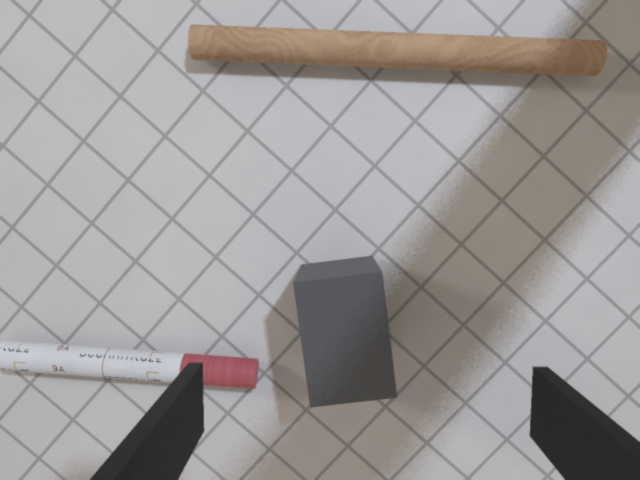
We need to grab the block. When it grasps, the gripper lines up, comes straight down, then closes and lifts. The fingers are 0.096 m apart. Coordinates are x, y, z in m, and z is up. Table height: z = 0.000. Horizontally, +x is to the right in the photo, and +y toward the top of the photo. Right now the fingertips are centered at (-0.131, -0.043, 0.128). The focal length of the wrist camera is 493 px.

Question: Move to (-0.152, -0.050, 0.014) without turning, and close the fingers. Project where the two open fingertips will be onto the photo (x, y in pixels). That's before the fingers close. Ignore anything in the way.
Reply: (219, 320) and (402, 322)

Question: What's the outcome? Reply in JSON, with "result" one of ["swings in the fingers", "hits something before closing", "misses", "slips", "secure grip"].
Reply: {"result": "secure grip"}

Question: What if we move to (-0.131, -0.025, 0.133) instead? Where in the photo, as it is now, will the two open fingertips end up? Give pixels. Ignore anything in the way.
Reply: (197, 342) and (541, 346)
